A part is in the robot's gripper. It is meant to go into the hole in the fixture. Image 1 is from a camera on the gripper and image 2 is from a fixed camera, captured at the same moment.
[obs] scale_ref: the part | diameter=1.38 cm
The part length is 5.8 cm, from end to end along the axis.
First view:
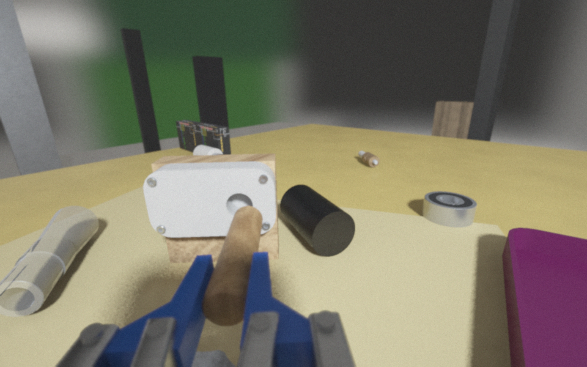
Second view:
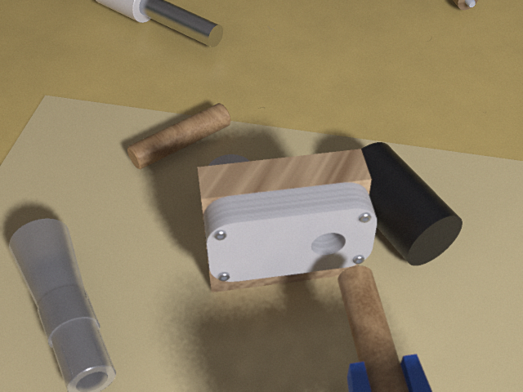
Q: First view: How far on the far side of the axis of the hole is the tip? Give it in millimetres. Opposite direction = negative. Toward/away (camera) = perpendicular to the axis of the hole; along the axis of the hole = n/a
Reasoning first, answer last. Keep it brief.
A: The first view: tip at (248, 218), hole at (239, 205)
The second view: tip at (354, 275), hole at (328, 244)
Let g be the gap along the axis, d the offset away from the first view's camera, and s the offset to the right in the first view
s ≈ 6.1 mm
In the first view it looks 4.4 mm out along the axis: 0.43 g + 0.9 d - 0.04 s = 4.4
In the second view it looks 14.1 mm out along the axis: 0.8 g + 0.5 d + 0.31 s = 14.1
Solving: g = 17.2 mm, d = -3.0 mm
Answer: -3.0
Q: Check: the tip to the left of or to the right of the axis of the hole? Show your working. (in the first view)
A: Tip at (248, 218), hole at (239, 205)
Gap along the axis ≈ 17.0 mm
Pushed straight in, it lands at (252, 203)
Its miss has a component of 11.5 px to the right
Scale that way ≈ 1.89 px/mm
Offset = 11.5 / 1.89 = 6.1 mm
Answer: Right
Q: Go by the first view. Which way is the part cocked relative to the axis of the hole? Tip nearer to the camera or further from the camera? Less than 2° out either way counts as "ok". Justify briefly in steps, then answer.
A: If it were straight, the part would be seen about 27° from end-on
It's seen about 27° from end-on
Its back end leans 27 - 27 = 0°
Answer: ok
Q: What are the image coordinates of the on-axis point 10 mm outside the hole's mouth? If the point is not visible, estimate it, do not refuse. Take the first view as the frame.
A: (236, 213)
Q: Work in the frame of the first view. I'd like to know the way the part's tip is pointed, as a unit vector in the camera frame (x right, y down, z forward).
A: [-0.04, -0.33, 0.94]
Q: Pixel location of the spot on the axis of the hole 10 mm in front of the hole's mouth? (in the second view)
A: (333, 263)
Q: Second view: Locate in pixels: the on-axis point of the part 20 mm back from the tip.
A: (367, 318)
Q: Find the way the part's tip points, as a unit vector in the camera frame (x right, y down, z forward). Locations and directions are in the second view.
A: [-0.15, -0.74, 0.66]
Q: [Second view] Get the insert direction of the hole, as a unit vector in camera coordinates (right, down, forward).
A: [-0.15, -0.74, 0.66]
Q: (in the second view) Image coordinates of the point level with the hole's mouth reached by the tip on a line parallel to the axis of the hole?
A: (344, 240)
